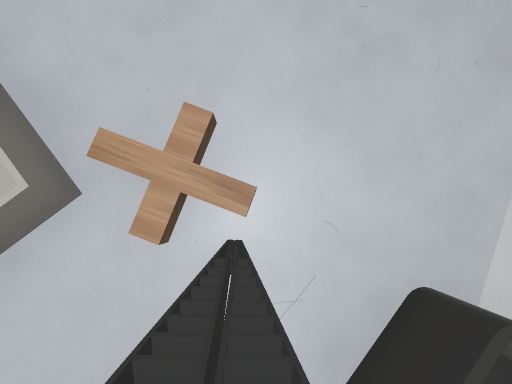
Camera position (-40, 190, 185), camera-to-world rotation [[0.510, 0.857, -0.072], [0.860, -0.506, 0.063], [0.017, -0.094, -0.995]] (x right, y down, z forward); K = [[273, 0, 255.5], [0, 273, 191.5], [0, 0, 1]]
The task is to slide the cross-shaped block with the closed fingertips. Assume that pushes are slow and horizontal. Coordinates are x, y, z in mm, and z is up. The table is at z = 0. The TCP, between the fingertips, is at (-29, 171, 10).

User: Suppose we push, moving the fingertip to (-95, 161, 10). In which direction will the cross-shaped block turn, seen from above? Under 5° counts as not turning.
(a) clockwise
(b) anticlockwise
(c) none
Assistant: c

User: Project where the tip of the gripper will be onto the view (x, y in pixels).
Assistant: (169, 166)

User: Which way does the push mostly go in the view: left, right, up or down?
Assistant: up

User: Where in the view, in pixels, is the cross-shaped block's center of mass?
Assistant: (175, 174)

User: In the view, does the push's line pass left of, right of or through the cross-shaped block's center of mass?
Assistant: Through it
